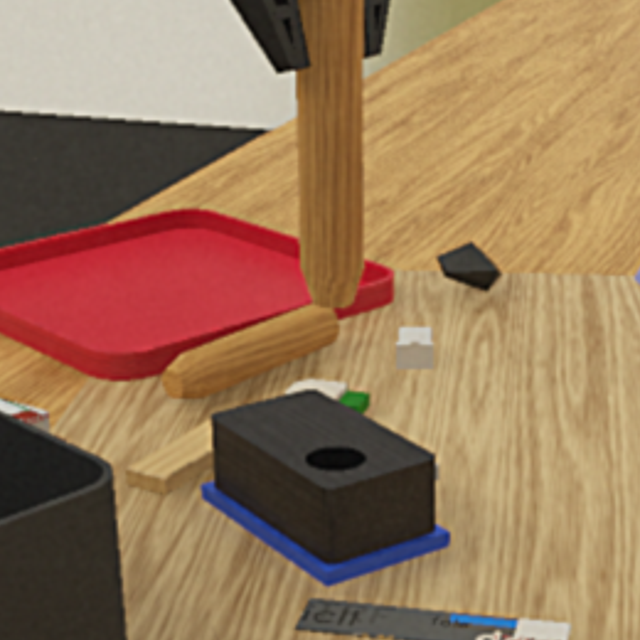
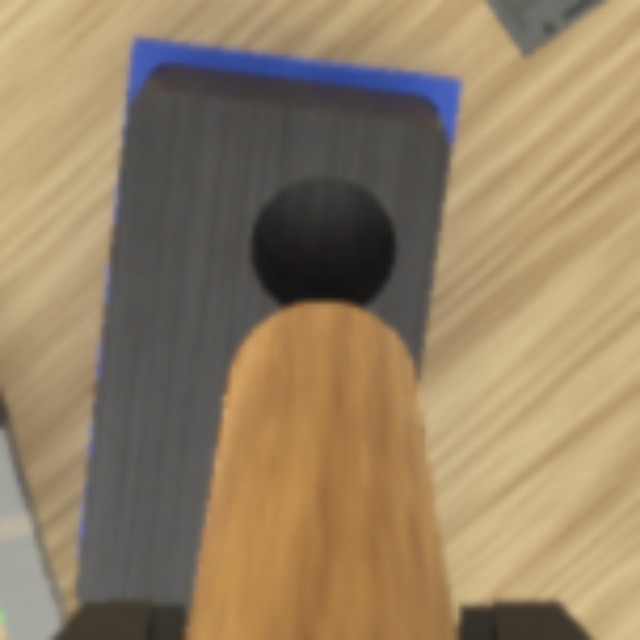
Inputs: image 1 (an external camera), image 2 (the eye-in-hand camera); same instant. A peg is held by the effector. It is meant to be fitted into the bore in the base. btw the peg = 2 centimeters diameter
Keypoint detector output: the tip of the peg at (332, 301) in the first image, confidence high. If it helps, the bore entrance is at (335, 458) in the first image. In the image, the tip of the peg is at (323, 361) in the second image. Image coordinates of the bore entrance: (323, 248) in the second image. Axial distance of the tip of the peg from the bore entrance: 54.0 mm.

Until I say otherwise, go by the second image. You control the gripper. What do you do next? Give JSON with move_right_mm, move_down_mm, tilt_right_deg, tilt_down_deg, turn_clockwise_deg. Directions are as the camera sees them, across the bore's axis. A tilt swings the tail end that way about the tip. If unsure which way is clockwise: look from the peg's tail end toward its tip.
{"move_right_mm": 0.0, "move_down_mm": 0.0, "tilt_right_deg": 0, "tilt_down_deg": 0, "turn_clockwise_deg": 0}
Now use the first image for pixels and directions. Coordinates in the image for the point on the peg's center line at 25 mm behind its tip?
(331, 224)
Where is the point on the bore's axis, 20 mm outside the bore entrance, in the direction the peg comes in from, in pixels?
(334, 402)
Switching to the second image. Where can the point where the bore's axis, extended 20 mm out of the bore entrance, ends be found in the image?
(323, 284)
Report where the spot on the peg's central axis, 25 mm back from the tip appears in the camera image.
(323, 434)
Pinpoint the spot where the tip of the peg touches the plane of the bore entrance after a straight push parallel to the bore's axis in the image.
(323, 248)
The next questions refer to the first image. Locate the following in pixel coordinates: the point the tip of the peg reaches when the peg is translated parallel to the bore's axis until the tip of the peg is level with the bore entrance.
(335, 458)
